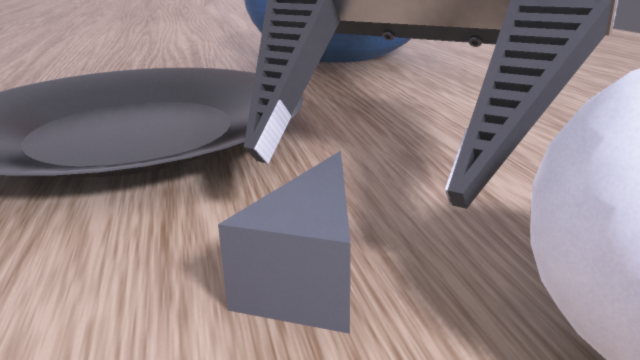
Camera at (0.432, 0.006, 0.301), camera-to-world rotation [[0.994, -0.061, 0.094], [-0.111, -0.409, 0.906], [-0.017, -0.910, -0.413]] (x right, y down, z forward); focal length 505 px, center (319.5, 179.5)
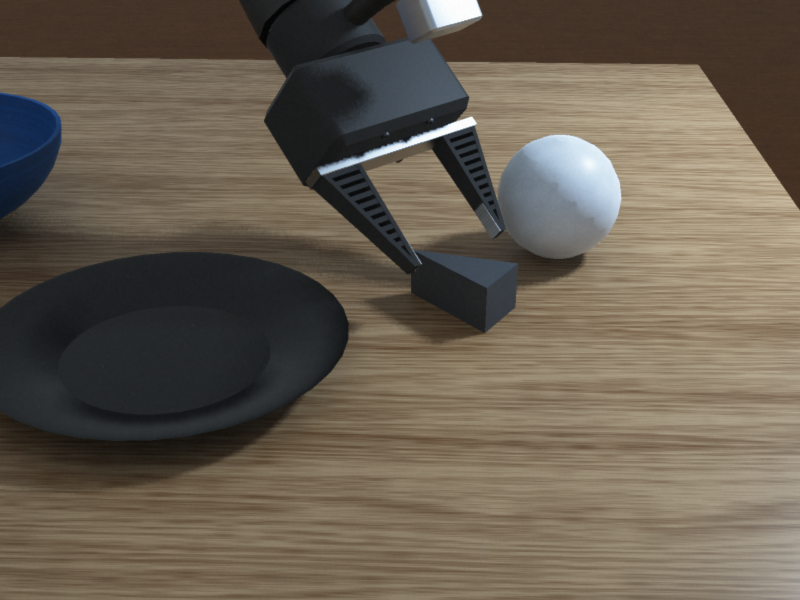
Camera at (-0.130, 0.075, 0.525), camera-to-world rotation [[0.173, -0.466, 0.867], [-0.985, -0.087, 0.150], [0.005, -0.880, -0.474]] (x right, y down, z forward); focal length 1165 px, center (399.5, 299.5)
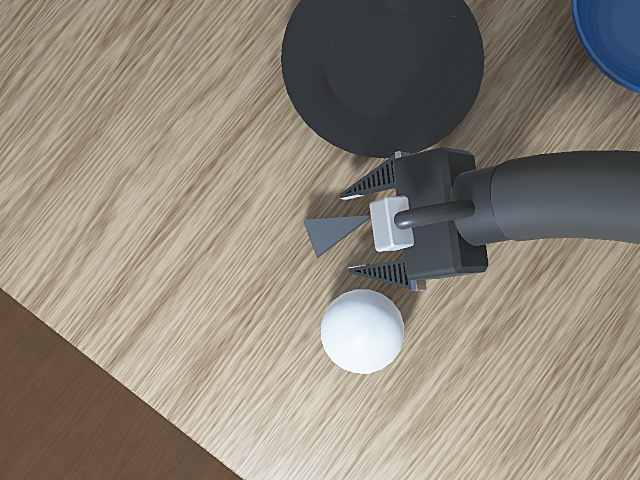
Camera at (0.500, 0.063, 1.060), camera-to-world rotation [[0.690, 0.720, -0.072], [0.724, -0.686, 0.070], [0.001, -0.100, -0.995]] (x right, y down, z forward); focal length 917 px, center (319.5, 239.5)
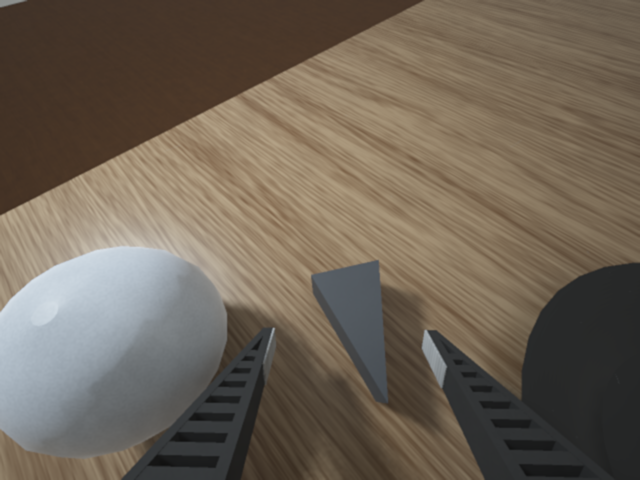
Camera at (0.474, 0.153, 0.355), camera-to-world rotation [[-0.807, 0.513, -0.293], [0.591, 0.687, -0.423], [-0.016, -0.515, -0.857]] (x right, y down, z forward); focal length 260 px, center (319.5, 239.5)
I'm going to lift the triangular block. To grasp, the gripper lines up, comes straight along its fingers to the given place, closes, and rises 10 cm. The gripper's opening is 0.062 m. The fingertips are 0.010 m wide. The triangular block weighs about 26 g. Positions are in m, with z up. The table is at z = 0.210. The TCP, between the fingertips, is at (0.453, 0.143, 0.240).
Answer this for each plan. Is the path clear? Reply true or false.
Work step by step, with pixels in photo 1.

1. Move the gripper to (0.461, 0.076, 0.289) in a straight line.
Path of the gripper's tip: (345, 175) to (473, 43)
Height above the table: 0.030 m to 0.079 m
After 0.024 m, a finger hits the ball at (554, 139).
Answer: false
